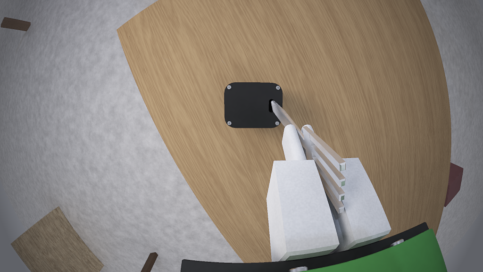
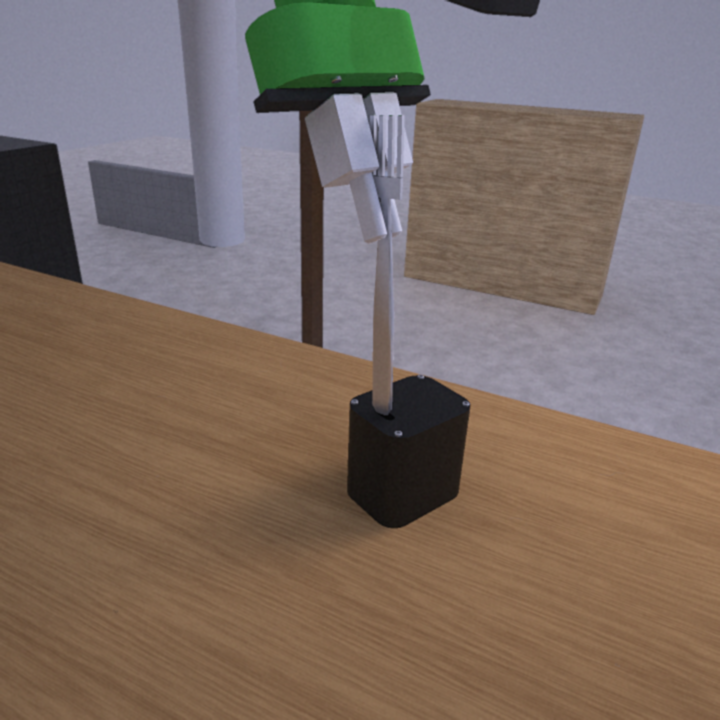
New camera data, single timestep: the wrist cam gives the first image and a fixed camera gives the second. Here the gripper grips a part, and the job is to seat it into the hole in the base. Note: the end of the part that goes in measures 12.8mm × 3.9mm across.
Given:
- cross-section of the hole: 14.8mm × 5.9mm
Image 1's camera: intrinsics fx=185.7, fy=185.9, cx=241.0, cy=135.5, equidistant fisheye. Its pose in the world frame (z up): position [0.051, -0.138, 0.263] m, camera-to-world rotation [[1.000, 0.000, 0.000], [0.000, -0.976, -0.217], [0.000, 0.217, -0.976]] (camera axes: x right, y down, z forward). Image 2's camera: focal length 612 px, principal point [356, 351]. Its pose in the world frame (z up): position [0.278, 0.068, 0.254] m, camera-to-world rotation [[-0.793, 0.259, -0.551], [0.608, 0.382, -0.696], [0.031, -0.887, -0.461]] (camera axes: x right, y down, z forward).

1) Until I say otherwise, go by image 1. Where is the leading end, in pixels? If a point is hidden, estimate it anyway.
[273, 106]

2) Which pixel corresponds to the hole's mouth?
[271, 105]

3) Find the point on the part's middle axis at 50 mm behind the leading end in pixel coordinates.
[281, 115]

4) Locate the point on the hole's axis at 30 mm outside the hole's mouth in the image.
[276, 107]

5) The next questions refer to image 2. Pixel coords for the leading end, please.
[381, 412]

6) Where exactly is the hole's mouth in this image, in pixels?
[384, 413]

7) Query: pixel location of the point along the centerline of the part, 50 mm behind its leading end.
[383, 329]

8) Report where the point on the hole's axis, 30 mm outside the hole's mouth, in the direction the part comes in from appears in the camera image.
[387, 367]

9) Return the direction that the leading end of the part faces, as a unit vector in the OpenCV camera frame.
[0.00, 0.93, 0.38]

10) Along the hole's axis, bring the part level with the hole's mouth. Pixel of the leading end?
[381, 415]

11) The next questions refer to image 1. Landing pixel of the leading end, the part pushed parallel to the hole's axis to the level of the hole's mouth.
[273, 105]

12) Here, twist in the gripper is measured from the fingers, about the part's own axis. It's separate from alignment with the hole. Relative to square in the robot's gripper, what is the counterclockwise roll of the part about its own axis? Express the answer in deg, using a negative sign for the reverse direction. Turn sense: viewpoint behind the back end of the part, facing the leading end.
14

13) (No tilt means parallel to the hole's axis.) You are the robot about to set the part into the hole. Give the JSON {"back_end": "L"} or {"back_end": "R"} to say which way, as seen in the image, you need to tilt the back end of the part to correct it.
{"back_end": "R"}

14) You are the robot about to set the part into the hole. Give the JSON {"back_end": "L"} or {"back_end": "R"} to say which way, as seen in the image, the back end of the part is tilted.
{"back_end": "L"}

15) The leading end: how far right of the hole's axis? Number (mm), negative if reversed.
2.0

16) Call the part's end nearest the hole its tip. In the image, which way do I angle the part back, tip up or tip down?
Tip down

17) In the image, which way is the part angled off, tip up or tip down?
Tip up

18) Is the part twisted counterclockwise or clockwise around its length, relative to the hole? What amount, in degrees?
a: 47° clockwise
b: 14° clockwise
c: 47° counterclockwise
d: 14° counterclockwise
d
